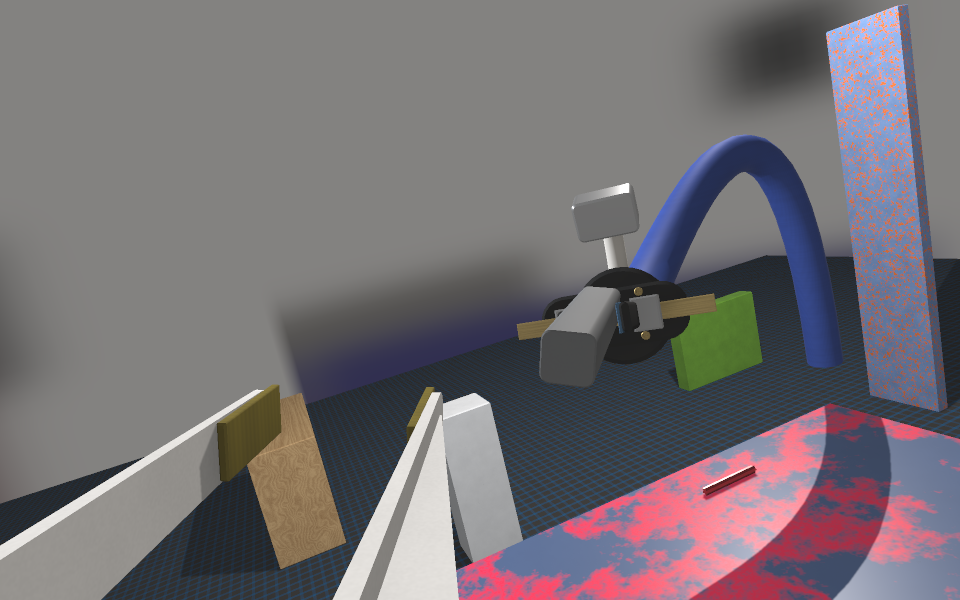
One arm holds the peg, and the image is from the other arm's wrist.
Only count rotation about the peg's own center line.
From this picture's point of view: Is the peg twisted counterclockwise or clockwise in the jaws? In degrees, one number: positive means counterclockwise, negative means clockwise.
-14

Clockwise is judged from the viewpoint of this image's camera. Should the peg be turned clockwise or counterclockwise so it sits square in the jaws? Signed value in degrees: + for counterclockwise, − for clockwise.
14

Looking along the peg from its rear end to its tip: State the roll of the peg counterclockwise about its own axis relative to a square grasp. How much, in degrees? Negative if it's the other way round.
14

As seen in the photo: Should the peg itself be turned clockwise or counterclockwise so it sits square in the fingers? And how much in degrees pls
Counterclockwise, 14°
